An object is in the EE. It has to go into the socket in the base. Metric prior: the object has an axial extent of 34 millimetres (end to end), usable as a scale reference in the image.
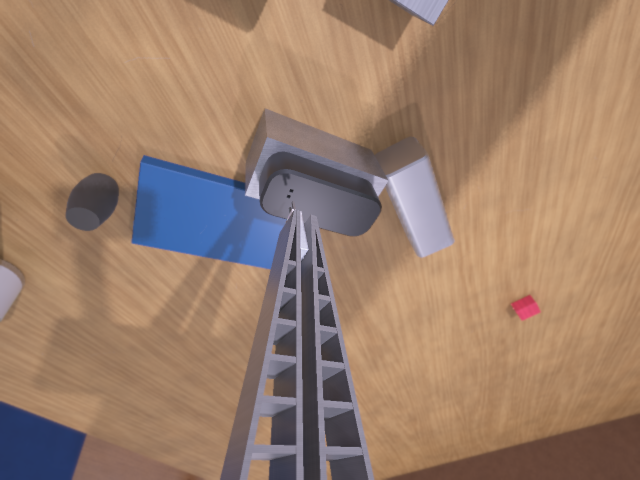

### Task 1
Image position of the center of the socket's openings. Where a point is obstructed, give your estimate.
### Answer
(289, 193)
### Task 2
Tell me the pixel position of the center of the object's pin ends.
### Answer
(291, 205)
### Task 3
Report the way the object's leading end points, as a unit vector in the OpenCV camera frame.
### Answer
[-0.14, -0.66, 0.74]
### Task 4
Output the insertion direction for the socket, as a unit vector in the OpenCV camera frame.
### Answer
[-0.14, -0.66, 0.73]
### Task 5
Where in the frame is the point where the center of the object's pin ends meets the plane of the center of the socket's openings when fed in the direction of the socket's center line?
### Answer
(289, 194)
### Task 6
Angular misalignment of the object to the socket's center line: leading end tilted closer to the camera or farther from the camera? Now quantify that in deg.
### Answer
Unclear from this view: somewhere between 10° closer and 22° farther. A closer look or another angle would help.
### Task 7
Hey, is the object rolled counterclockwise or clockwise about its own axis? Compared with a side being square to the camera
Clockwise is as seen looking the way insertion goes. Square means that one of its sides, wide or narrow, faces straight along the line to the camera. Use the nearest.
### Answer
clockwise
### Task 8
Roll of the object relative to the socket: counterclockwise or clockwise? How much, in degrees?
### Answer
Unclear from this view: probably between 13° clockwise and 18° counterclockwise. A closer look or another angle would help.
